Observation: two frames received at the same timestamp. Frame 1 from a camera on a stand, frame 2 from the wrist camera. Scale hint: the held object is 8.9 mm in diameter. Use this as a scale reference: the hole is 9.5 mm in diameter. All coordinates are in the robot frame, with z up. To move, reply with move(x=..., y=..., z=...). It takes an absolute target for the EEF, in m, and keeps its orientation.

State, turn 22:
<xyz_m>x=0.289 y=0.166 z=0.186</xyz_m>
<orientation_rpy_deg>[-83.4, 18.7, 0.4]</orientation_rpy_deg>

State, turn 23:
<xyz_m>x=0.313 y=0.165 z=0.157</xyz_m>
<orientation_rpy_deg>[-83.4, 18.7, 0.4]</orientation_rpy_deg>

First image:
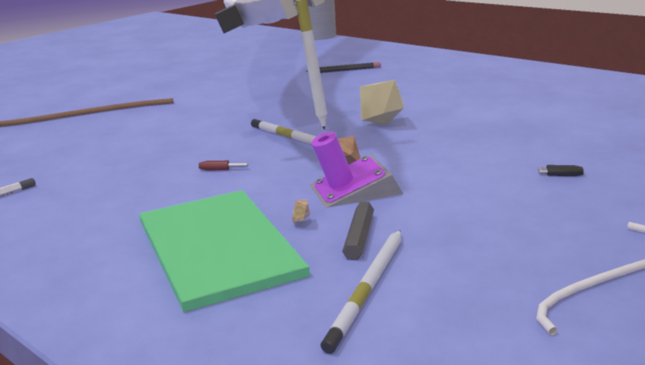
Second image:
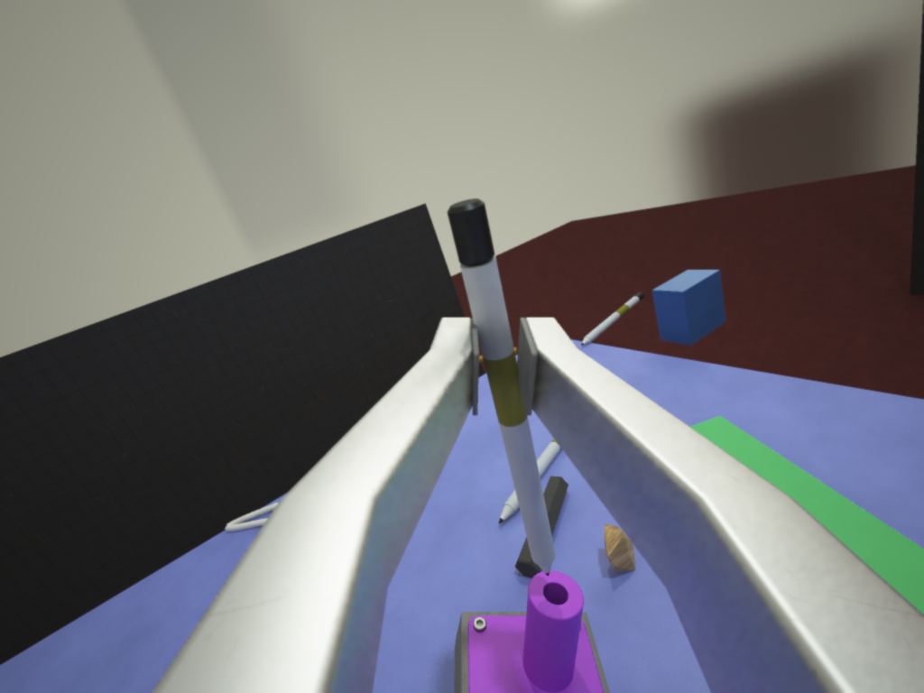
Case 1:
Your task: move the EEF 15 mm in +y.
move(x=0.313, y=0.180, z=0.157)
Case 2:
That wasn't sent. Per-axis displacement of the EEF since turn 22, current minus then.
x=0.024 y=-0.001 z=-0.029
